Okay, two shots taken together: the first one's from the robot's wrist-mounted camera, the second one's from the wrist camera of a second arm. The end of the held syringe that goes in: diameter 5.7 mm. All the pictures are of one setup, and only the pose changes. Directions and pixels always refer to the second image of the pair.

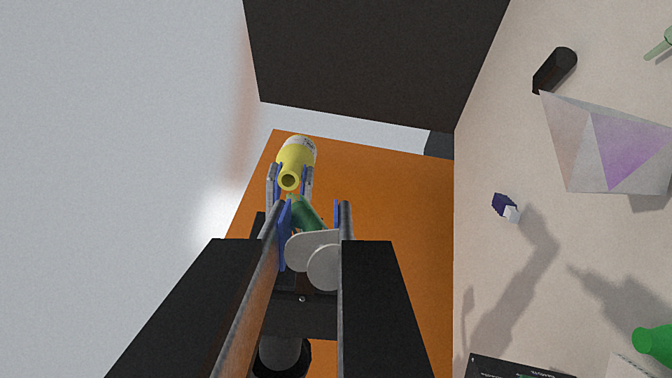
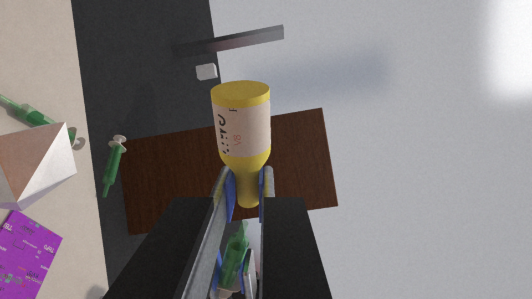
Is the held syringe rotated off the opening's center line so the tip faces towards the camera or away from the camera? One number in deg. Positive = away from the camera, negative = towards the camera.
-10.6
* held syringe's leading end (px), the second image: [244, 223]

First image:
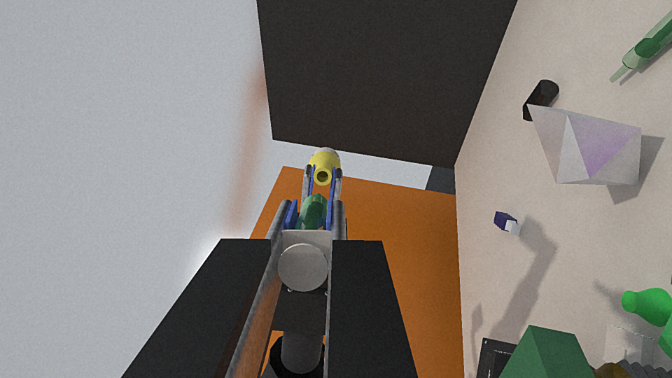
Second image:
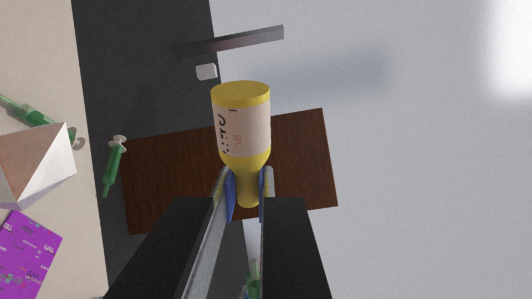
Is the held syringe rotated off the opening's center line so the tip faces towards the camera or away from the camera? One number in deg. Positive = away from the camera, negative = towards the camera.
0.0
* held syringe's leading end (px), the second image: [253, 260]

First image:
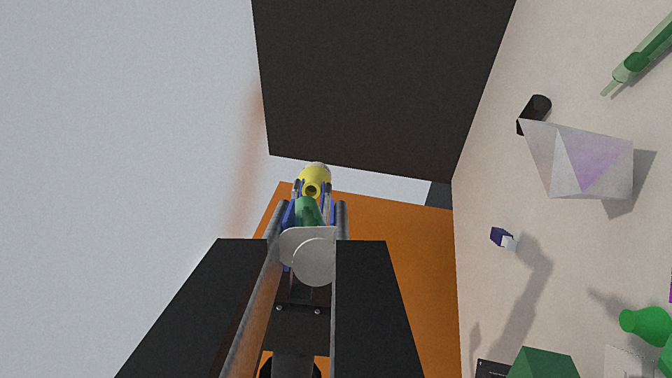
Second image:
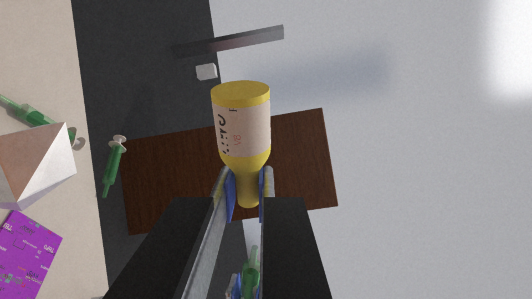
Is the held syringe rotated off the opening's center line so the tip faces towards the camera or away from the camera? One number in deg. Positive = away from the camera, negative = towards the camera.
-1.4
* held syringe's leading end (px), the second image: [254, 247]

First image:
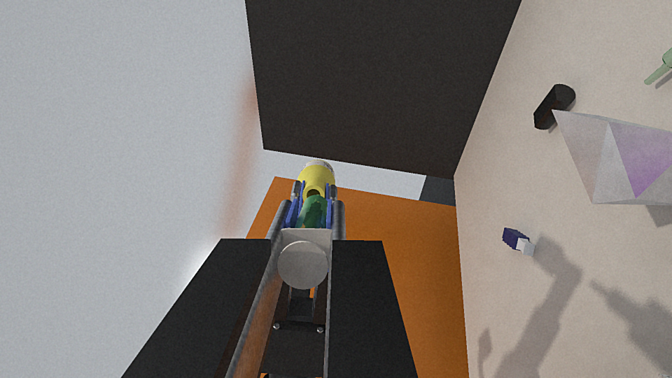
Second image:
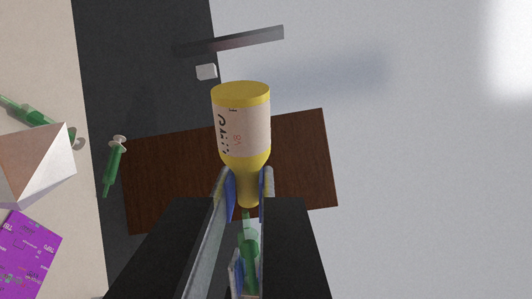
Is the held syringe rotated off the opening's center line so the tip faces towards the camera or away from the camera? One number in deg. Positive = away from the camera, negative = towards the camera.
+0.6
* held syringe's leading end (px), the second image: [245, 211]
